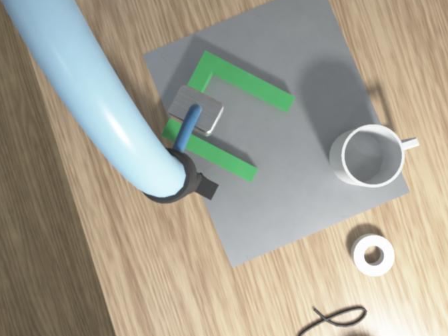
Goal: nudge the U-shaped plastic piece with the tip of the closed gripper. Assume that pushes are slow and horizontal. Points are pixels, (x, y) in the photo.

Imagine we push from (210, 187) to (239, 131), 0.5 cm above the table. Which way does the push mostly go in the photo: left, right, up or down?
up

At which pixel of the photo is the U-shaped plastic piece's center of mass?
(219, 112)

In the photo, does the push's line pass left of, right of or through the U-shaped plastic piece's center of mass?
Right of it

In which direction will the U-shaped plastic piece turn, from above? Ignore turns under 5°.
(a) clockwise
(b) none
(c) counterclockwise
c
